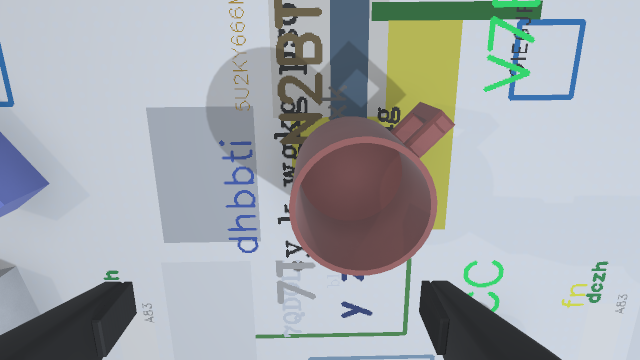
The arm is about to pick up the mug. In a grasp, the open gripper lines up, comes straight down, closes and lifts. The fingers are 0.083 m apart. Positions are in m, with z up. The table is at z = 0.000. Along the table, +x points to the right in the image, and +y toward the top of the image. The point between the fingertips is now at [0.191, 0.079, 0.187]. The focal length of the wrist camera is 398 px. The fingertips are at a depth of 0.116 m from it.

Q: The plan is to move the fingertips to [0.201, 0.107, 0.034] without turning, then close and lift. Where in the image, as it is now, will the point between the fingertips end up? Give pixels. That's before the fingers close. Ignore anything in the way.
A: [313, 122]

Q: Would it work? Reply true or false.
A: false

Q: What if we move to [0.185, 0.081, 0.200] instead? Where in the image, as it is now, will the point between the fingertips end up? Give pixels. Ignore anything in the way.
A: [252, 318]

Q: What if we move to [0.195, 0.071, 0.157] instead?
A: [297, 267]

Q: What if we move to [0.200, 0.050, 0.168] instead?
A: [310, 336]

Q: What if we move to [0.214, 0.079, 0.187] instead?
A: [356, 294]

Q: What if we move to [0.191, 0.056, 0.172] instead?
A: [283, 328]

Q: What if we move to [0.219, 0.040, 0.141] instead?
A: [354, 313]

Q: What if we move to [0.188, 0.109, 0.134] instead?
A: [280, 154]
